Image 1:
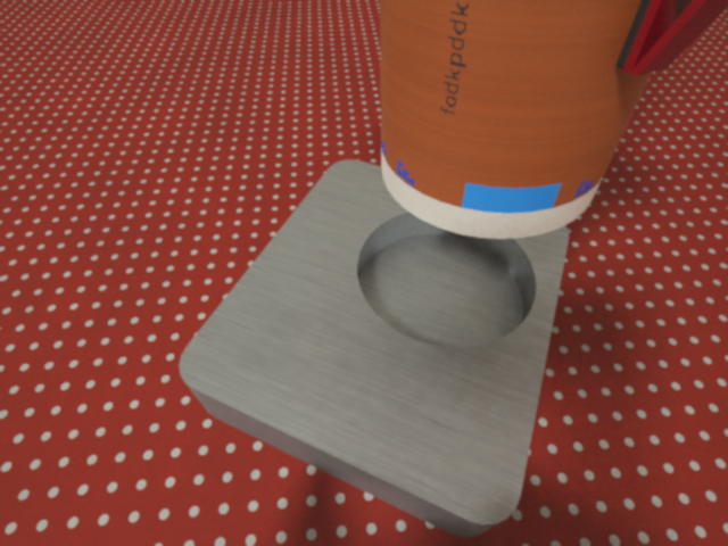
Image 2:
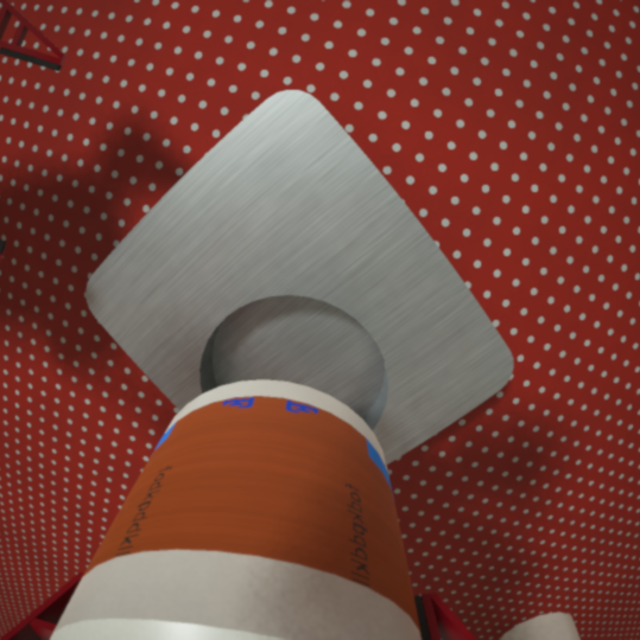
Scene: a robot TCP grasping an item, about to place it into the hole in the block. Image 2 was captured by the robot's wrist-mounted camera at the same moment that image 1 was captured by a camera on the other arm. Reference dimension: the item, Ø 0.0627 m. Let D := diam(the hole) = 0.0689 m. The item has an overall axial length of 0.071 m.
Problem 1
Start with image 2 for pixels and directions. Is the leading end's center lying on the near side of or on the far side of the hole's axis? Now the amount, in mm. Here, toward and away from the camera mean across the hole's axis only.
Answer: far side, 5.3 mm

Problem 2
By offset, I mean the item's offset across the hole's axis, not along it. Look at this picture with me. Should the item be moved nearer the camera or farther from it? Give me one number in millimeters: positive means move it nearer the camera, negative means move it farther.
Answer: +5.3 mm

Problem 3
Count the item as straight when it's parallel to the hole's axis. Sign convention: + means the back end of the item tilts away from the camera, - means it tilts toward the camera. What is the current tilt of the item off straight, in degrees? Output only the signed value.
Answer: -2

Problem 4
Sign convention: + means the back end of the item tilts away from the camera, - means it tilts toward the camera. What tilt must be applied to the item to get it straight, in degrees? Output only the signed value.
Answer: +2

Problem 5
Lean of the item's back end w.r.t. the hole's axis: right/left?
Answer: right
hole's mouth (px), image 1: (445, 268)
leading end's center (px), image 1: (483, 172)
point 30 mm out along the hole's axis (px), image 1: (459, 212)
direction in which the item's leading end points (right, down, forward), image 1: [0.04, 0.66, 0.75]
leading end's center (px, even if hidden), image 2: (271, 478)
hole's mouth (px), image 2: (291, 388)
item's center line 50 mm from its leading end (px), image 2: (246, 632)
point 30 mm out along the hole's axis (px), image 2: (279, 434)
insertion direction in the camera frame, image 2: [0.09, -0.31, 0.95]
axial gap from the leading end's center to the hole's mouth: 44.6 mm
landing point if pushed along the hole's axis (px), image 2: (291, 401)
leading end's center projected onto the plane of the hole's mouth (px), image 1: (457, 264)
